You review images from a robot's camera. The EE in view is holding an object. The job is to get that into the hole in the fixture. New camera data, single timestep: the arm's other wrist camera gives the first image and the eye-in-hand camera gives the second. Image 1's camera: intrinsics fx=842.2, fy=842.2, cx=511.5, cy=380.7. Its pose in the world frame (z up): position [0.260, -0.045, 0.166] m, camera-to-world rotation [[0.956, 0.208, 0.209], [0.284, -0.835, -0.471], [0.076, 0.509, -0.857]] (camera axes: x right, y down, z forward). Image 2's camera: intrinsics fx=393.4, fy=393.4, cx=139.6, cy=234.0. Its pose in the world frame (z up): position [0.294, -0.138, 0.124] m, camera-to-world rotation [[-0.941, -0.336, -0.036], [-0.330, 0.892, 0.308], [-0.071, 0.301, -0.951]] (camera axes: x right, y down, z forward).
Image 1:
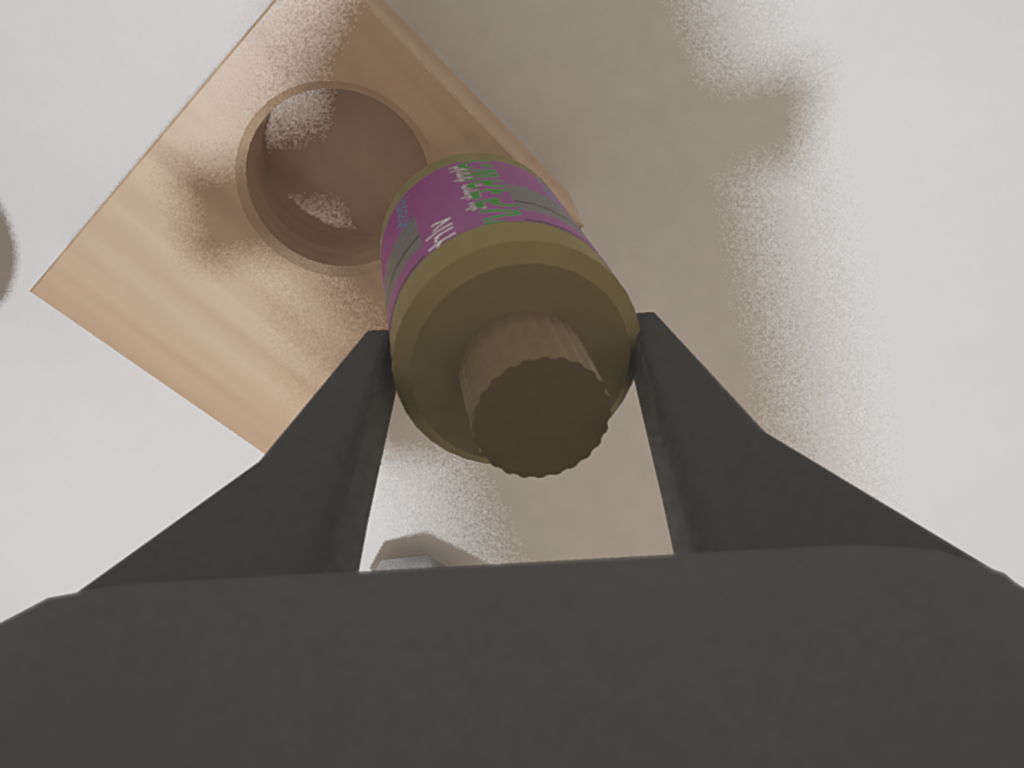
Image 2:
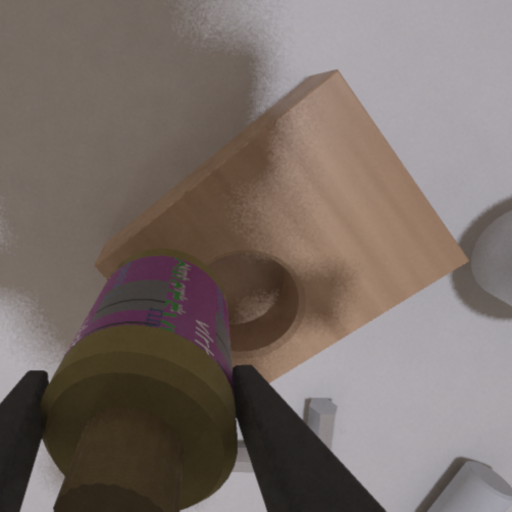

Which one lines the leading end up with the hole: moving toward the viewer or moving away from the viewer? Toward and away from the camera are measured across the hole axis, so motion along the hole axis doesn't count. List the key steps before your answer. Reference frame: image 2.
Image 2: leading end at [164, 302], hole at [243, 306]
Image 1: leading end at [473, 242], hole at [338, 184]
Let g be the gap along the axis, d the offset away from image 2's camera, and s the offset to the right in image 2
s ≈ -20.5 mm
In image 2 it looks -7.0 mm out along the axis: 0.49 g + 0.86 d + 0.15 s = -7.0
In image 1 it looks 1.3 mm out along the axis: 0.32 g - 0.75 d + 0.58 s = 1.3
Solving: g = 13.1 mm, d = -12.0 mm
=> away
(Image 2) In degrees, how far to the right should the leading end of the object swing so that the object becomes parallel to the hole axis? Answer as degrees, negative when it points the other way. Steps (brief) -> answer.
Leading end at [164, 302]
50 mm back along its center line: [124, 478]
If it were straight, that would be at [160, 476]
The difference has a component of 36.1 px to the left
At about 7.26 px/mm, that's 36.1 / 7.26 = 5.0 mm
Its tail end leans asin(5.0 / 50) = 6° that way, so its leading end points to the right
=> -6
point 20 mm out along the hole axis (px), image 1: [325, 224]
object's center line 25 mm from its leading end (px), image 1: [496, 302]
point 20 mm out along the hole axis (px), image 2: [258, 346]
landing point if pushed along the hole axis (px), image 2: [165, 281]
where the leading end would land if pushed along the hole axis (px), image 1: [470, 215]
